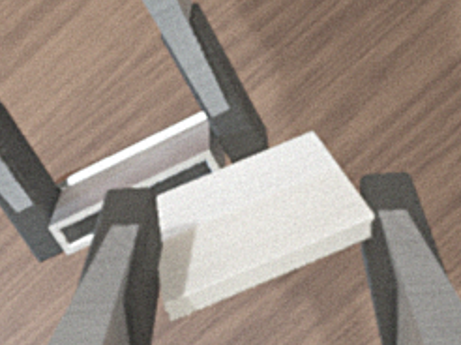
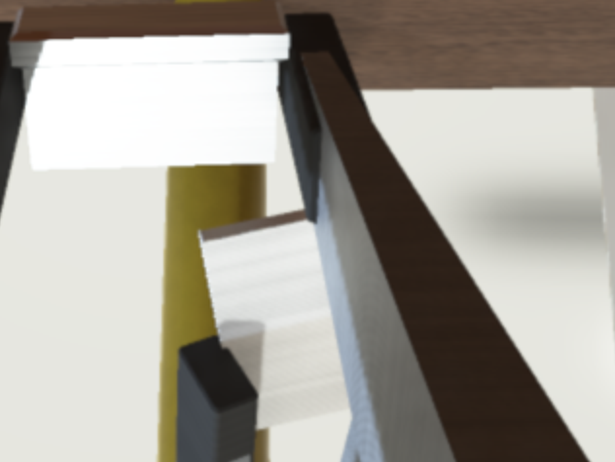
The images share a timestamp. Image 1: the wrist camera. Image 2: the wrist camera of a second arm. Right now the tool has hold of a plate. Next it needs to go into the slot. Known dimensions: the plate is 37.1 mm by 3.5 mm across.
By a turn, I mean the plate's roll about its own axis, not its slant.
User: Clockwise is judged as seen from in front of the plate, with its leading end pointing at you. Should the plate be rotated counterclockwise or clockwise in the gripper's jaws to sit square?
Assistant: Counterclockwise

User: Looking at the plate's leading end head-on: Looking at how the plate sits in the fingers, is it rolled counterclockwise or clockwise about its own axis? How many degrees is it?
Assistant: Clockwise, 17.6 deg

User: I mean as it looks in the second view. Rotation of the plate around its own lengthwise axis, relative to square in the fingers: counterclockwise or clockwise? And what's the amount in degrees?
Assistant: Clockwise, 17.6 deg

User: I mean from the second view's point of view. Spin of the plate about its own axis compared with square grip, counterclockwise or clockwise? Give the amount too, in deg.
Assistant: Clockwise, 17.6 deg
